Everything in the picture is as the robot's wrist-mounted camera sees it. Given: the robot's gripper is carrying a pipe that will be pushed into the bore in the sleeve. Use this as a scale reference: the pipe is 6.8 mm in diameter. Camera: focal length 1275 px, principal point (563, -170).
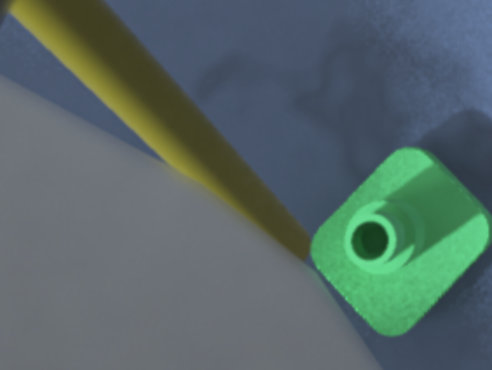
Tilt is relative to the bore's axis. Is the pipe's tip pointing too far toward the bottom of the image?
Yes

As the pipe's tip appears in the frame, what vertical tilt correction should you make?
Tip tilted up

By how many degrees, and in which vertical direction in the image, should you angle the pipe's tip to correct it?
18° up

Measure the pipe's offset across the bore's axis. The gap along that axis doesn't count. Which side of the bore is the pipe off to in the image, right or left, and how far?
Left, 5 mm

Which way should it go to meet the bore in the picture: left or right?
Right

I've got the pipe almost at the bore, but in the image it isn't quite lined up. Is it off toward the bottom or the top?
top

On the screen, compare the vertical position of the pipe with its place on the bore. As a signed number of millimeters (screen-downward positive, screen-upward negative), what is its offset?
-1 mm

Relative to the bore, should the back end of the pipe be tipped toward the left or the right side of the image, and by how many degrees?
Toward the right side, 2 degrees

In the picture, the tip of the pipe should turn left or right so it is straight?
left
